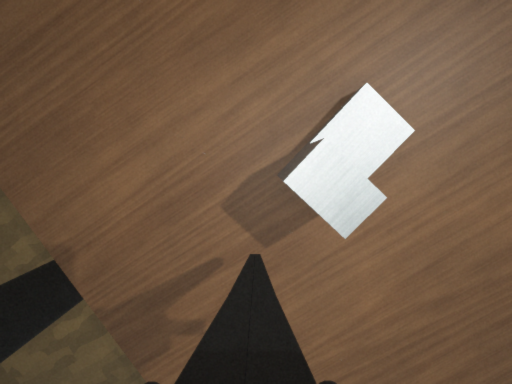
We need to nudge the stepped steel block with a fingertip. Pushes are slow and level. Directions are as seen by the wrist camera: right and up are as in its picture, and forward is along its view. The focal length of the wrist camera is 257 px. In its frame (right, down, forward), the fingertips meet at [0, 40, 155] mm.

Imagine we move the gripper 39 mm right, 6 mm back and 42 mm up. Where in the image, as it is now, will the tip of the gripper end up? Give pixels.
[322, 188]

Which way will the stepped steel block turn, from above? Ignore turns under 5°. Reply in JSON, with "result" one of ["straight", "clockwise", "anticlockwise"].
{"result": "straight"}

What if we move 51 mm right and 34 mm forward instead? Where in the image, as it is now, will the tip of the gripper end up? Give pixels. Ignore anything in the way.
[324, 246]

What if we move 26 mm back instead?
[255, 271]

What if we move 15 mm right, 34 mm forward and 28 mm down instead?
[276, 284]

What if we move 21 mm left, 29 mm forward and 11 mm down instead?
[226, 263]

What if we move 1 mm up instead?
[255, 257]
